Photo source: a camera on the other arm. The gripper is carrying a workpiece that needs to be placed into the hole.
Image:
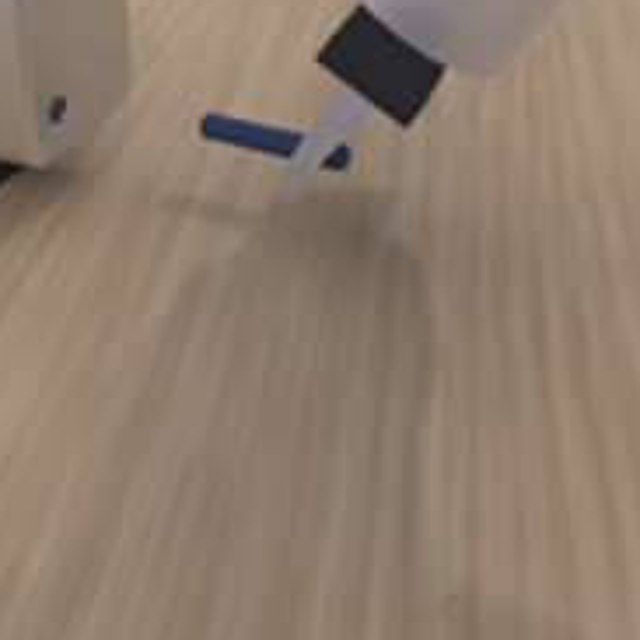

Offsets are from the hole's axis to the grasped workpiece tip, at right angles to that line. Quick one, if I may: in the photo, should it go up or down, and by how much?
Down, 3 mm
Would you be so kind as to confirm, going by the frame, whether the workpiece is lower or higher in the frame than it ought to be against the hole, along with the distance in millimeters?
Higher, 3 mm
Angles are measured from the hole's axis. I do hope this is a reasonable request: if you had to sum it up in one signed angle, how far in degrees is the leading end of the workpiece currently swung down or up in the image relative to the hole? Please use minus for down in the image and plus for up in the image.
+3°
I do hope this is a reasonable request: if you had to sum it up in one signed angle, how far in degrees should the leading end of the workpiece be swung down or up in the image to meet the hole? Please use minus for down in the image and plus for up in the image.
-3°
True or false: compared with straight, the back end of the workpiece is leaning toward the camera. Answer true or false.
true
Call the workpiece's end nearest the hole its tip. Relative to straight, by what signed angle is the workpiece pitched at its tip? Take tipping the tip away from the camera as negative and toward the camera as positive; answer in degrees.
-6°
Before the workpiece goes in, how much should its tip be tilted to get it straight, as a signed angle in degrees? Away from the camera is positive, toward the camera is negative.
-6°
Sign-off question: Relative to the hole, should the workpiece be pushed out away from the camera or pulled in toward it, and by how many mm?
In toward the camera, 31 mm
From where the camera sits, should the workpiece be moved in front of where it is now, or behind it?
in front
